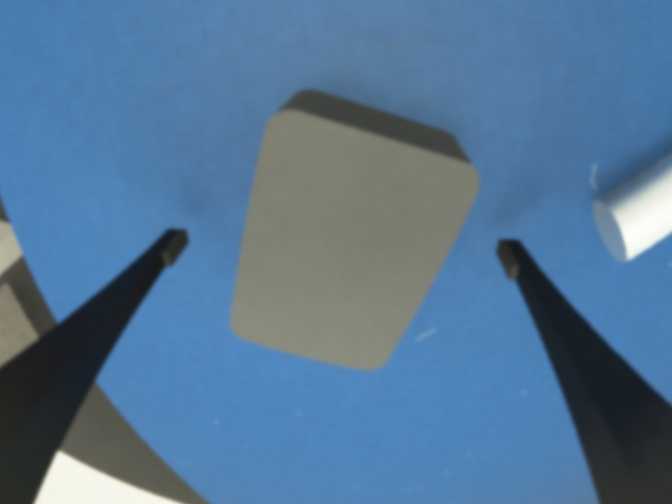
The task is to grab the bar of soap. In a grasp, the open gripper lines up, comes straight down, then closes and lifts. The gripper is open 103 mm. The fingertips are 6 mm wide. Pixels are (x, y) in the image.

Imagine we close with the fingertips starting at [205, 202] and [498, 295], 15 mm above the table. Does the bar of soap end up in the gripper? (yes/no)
yes
